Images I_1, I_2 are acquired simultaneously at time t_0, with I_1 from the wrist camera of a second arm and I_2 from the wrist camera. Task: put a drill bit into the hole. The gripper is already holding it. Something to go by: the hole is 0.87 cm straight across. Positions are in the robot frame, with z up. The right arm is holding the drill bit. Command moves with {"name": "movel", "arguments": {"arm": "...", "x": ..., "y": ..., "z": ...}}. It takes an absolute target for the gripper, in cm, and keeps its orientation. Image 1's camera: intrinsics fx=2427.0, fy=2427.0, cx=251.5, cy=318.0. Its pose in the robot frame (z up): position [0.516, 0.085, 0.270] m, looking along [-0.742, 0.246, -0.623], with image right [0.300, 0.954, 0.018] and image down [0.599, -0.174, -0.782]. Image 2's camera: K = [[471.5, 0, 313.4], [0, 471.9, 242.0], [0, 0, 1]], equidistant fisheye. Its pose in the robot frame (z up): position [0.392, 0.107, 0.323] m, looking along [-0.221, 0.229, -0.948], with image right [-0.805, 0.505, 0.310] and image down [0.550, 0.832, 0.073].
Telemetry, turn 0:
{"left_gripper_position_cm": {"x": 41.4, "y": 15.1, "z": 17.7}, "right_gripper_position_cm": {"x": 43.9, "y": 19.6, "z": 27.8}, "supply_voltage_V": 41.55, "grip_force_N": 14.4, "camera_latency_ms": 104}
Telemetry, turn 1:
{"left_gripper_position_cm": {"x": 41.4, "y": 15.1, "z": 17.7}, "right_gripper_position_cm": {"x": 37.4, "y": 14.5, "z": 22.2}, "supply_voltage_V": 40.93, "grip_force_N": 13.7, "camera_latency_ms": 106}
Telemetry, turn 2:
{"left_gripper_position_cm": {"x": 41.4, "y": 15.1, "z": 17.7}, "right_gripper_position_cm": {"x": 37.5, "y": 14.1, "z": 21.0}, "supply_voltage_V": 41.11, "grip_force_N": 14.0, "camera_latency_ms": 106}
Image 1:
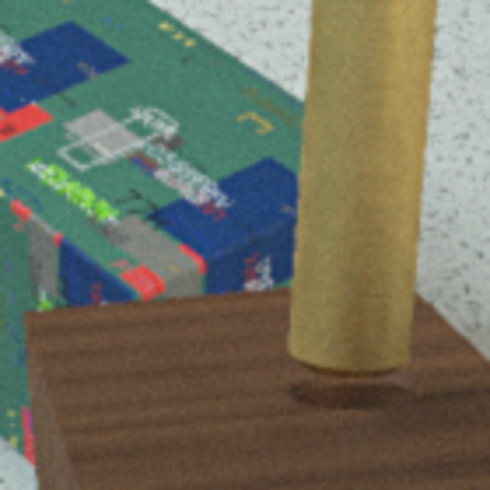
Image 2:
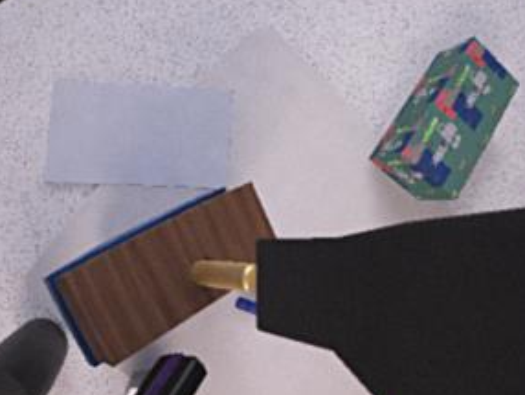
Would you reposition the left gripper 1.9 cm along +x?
{"name": "movel", "arguments": {"arm": "left", "x": 43.3, "y": 15.1, "z": 17.7}}

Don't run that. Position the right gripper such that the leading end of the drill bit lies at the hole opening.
{"name": "movel", "arguments": {"arm": "right", "x": 37.3, "y": 14.3, "z": 20.6}}
